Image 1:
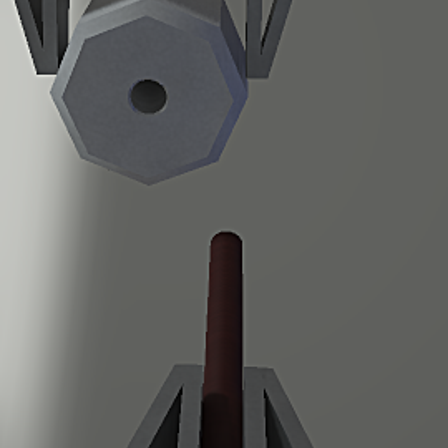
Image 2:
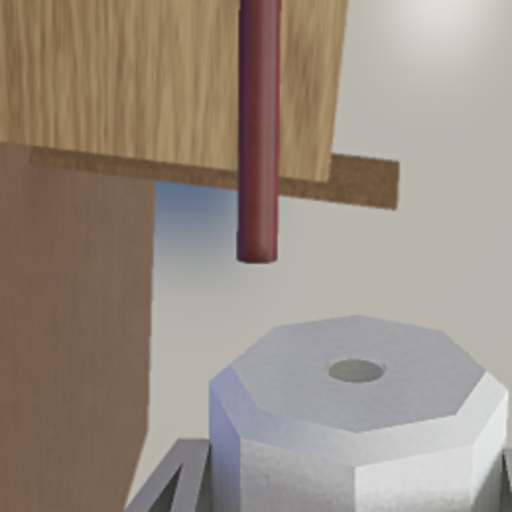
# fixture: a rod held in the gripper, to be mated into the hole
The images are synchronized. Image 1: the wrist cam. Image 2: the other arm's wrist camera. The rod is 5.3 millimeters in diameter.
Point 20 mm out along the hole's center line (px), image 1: (136, 144)
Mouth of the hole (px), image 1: (148, 97)
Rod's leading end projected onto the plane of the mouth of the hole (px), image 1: (226, 237)
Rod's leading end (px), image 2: (257, 259)
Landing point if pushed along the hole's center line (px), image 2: (257, 278)
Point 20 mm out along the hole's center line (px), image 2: (358, 192)
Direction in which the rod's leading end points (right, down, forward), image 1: [0.07, -0.44, 0.90]
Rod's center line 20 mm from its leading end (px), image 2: (258, 105)
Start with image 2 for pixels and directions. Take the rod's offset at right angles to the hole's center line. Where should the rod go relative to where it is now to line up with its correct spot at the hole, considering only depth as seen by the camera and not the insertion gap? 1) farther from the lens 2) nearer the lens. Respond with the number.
2
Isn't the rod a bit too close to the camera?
No
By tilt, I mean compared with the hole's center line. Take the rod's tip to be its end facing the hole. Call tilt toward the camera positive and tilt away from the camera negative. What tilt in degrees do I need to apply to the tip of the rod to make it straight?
-8°
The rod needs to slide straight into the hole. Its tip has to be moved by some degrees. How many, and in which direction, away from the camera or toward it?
8 degrees, away from the camera.
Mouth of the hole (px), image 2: (355, 368)
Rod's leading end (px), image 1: (226, 244)
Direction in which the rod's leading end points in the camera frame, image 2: [-0.02, 0.99, 0.12]
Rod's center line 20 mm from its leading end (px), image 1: (224, 324)
